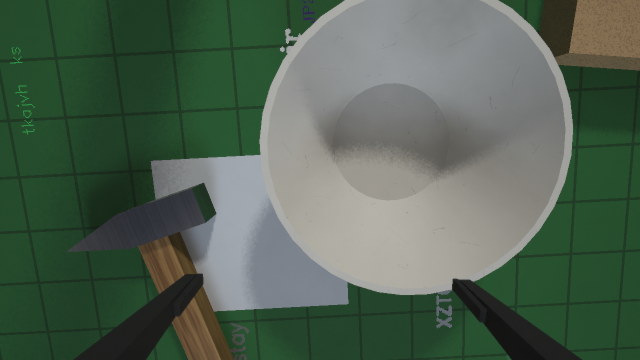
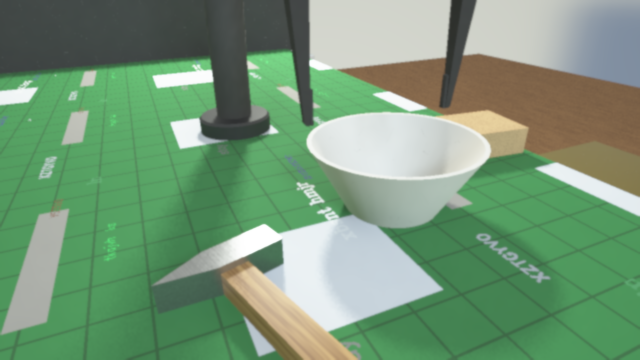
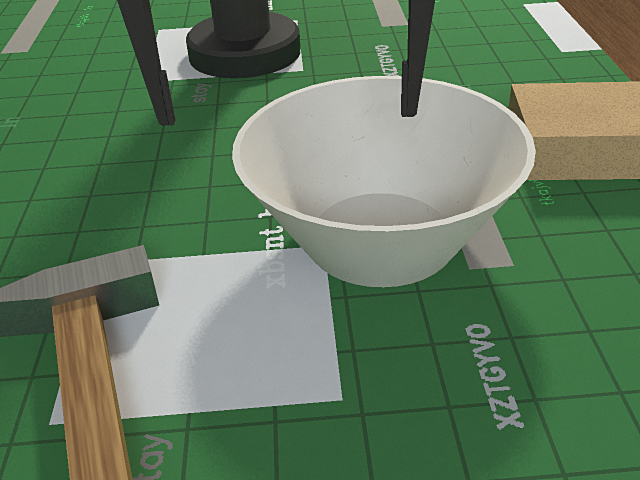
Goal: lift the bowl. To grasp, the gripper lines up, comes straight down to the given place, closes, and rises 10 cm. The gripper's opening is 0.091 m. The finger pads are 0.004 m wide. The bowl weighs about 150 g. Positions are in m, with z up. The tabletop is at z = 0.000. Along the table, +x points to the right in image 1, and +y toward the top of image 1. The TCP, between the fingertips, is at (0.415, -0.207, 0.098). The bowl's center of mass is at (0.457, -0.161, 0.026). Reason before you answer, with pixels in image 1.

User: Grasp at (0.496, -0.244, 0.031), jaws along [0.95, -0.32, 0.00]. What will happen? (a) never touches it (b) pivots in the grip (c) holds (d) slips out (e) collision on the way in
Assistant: Open fingertips: (389, 265) and (534, 312)
Their height above the table: 0.031 m
Way in: a finger hits the bowl at (396, 289).
Answer: e
